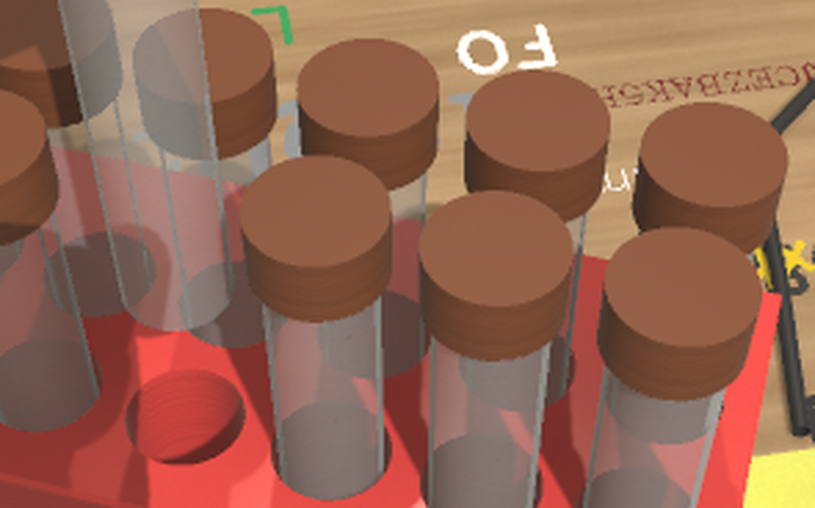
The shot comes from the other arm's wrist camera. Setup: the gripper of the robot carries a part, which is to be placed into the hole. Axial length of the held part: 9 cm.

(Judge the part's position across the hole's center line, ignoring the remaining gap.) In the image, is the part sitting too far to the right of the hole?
Yes
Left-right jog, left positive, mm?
2.1 mm
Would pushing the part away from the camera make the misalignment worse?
Yes
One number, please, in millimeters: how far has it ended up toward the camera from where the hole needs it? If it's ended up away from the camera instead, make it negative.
-3.4 mm
